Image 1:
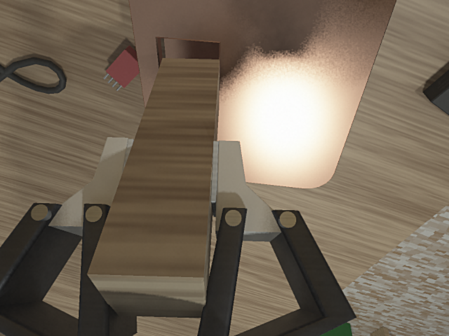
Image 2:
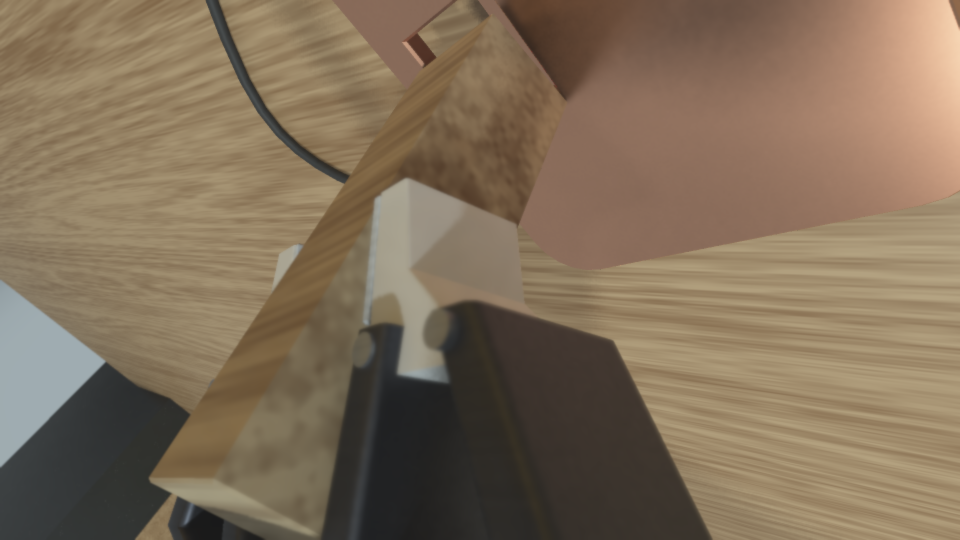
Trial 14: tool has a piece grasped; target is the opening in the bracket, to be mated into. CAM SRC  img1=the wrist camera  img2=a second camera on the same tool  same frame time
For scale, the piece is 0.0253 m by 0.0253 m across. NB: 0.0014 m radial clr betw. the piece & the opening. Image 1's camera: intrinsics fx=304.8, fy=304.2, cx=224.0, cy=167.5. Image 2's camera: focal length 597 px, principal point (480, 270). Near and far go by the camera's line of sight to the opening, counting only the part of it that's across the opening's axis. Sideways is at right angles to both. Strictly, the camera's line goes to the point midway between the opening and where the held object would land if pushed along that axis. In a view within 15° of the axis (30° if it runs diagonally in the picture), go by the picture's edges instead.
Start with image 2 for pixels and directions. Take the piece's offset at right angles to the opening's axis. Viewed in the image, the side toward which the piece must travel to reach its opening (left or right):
Left
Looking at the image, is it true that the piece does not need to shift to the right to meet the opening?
Yes
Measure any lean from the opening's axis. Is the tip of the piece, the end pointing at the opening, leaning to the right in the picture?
No
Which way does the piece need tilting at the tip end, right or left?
Right
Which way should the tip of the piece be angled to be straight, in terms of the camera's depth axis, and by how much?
Toward the camera, 5°
